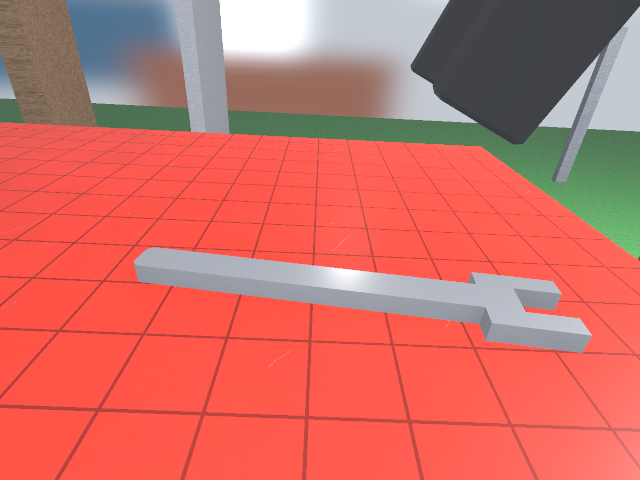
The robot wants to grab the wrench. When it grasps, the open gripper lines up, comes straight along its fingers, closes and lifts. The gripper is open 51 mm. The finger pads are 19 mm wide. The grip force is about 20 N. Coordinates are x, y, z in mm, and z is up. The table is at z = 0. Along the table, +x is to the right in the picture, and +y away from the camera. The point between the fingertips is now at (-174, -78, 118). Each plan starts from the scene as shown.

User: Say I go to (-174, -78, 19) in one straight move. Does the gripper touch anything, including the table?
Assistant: No.

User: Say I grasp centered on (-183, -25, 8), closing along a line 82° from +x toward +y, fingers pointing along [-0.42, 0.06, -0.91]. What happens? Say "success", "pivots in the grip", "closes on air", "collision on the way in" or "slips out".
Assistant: success

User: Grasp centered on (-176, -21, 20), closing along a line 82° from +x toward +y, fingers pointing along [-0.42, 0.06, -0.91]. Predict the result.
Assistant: The fingers miss it, and close on air.

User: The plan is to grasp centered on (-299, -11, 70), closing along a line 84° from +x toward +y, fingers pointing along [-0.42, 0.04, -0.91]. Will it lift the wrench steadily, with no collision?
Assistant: No.

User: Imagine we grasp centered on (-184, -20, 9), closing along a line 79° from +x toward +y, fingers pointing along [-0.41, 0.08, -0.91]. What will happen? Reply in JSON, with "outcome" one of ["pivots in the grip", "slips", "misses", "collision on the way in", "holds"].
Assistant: {"outcome": "holds"}

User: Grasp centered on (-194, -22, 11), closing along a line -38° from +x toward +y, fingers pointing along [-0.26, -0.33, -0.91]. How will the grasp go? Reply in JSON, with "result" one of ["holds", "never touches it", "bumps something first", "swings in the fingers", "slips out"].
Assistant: {"result": "bumps something first"}

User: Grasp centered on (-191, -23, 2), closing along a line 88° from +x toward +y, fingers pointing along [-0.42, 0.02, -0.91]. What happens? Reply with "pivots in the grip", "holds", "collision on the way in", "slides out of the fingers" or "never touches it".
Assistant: collision on the way in

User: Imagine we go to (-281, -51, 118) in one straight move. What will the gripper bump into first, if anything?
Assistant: Nothing
